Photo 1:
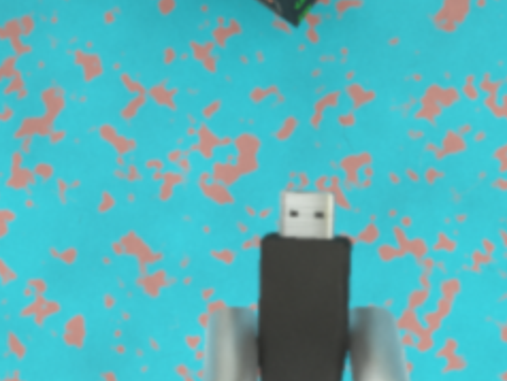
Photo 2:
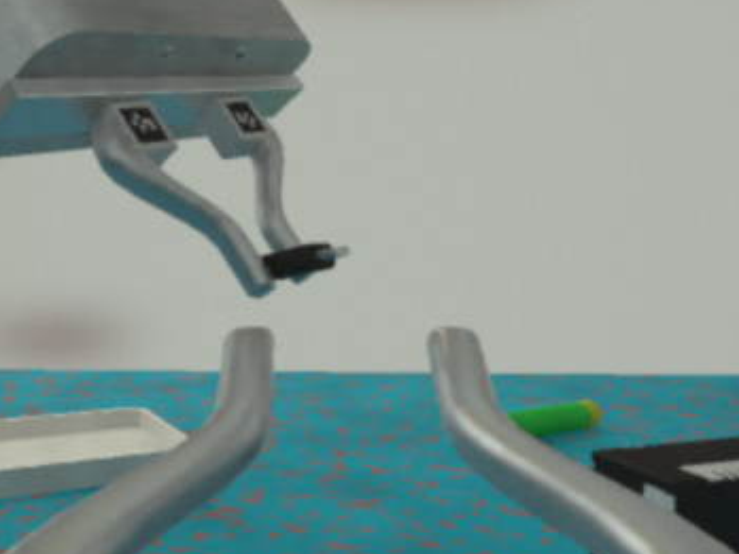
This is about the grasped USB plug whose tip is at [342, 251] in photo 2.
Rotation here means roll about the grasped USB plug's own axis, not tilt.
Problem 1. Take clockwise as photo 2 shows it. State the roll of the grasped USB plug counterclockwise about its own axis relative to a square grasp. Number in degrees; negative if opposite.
-9
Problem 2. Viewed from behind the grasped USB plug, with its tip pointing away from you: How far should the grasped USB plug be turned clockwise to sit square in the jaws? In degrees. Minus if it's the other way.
+9
